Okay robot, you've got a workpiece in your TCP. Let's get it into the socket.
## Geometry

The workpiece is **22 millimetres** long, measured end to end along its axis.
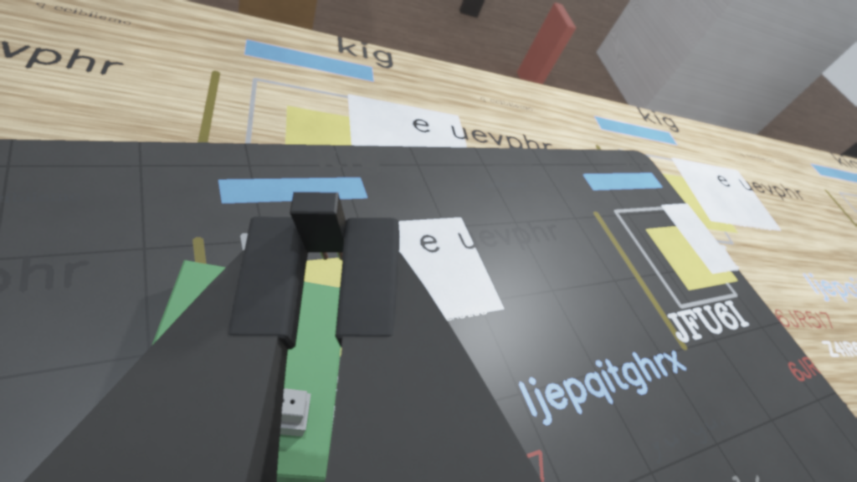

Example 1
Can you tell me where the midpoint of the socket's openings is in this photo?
(287, 401)

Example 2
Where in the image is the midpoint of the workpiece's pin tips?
(333, 257)

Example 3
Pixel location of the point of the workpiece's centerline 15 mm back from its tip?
(321, 221)

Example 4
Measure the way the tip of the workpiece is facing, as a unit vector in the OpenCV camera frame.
[-0.02, 0.47, 0.88]

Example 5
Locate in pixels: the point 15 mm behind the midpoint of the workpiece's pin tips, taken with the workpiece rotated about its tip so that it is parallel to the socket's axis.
(348, 212)

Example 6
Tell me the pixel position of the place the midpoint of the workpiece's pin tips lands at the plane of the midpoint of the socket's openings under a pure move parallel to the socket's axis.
(287, 399)

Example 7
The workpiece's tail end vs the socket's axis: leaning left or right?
Left

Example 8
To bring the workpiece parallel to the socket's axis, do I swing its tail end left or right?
Right

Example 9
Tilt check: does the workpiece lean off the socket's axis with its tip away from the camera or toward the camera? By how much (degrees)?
14° away

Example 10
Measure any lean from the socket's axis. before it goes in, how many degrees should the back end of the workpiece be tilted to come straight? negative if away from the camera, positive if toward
-14°

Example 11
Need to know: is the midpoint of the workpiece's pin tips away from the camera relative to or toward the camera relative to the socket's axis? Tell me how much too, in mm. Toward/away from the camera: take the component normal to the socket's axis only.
0.6 mm away
